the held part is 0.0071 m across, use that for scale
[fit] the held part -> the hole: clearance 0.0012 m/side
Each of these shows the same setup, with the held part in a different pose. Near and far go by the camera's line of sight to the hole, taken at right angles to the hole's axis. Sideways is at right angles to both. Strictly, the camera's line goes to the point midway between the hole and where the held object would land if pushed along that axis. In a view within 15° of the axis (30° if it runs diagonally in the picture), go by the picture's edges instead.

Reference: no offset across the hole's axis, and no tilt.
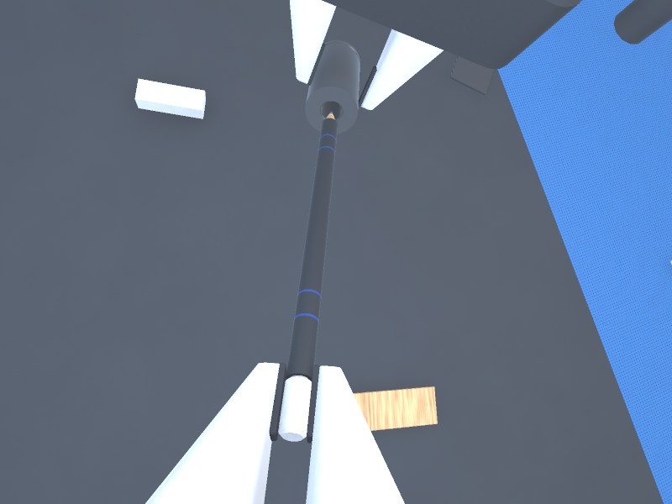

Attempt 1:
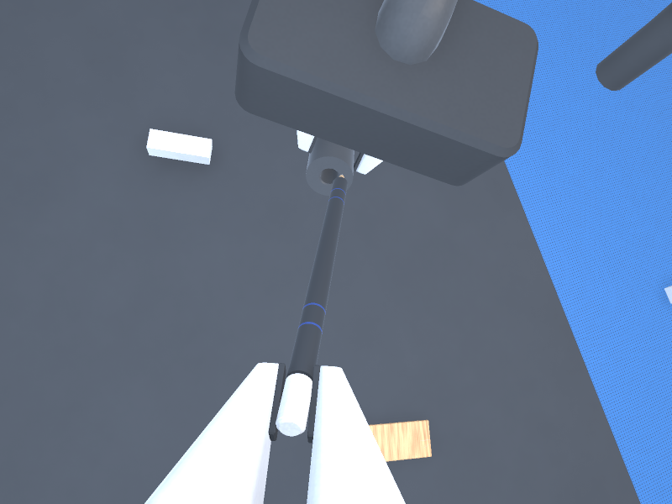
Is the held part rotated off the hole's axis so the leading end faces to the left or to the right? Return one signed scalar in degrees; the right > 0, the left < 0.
3
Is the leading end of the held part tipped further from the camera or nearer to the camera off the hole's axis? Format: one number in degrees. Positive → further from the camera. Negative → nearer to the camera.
11
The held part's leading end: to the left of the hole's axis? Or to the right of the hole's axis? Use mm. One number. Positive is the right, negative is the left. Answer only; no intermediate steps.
6
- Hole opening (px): (329, 176)
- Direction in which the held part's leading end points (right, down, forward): [0.09, -0.53, 0.84]

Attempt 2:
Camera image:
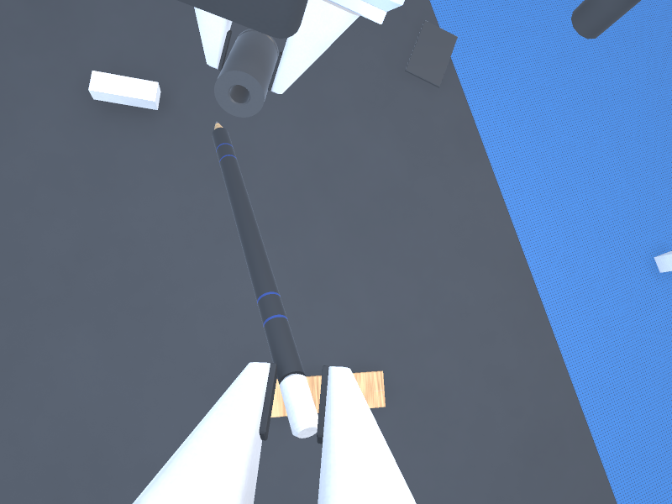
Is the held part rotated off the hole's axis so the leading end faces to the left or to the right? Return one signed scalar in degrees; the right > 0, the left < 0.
-18
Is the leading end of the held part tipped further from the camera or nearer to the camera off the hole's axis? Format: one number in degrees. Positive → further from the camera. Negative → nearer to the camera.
11
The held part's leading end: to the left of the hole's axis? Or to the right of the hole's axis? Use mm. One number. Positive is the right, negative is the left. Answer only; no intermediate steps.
-5
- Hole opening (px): (239, 94)
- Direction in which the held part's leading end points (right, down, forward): [-0.31, -0.68, 0.66]

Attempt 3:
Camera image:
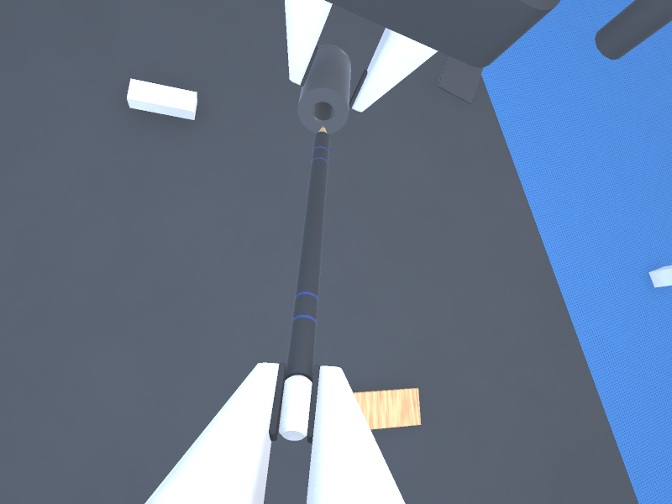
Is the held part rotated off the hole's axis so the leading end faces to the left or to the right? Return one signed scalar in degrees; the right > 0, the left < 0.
-1
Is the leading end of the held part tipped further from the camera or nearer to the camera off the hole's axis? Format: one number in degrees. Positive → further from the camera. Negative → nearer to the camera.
2
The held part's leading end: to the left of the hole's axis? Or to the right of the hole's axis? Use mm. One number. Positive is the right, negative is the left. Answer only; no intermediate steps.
1
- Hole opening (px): (323, 112)
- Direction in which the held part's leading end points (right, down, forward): [0.03, -0.68, 0.73]

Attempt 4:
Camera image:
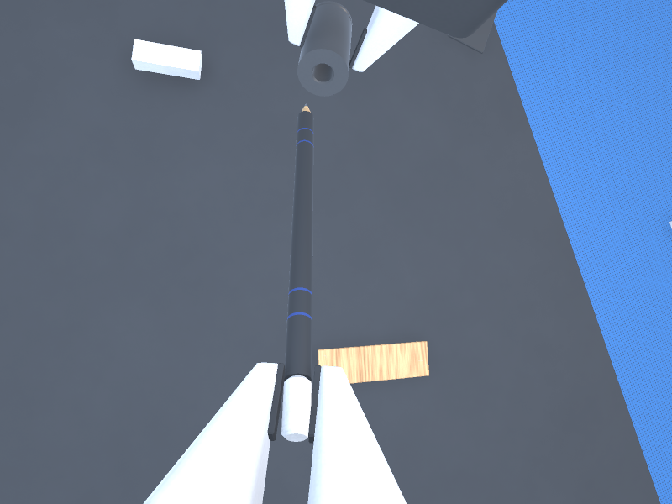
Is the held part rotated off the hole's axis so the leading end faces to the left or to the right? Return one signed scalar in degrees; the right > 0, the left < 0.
-4
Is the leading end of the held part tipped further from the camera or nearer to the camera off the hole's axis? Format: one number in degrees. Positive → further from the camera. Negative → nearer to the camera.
4
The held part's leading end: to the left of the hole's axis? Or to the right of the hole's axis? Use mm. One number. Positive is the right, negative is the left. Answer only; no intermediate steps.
-5
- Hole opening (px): (322, 73)
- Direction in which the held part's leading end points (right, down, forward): [-0.03, -0.74, 0.67]

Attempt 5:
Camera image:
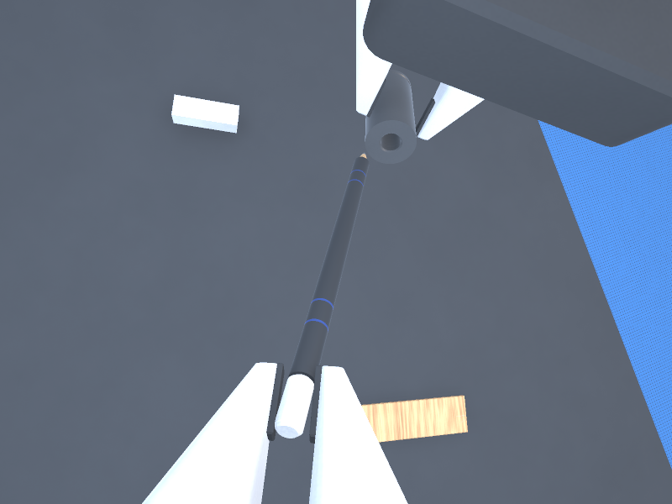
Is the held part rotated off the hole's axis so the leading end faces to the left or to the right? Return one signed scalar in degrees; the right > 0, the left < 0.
6
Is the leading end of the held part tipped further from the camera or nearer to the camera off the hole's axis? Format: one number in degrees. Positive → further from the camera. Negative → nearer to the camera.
10
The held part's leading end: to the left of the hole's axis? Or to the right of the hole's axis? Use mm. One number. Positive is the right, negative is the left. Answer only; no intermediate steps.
-12
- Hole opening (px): (390, 142)
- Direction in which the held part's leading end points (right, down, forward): [0.17, -0.60, 0.78]
